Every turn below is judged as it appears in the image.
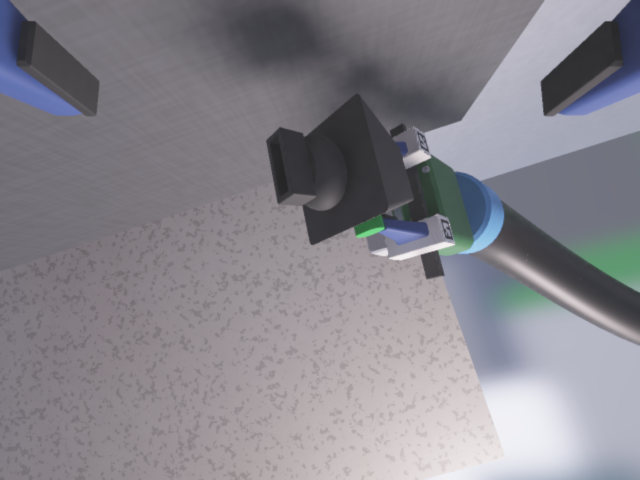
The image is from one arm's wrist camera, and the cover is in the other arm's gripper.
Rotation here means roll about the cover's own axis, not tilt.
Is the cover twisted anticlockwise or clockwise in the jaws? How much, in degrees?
0°
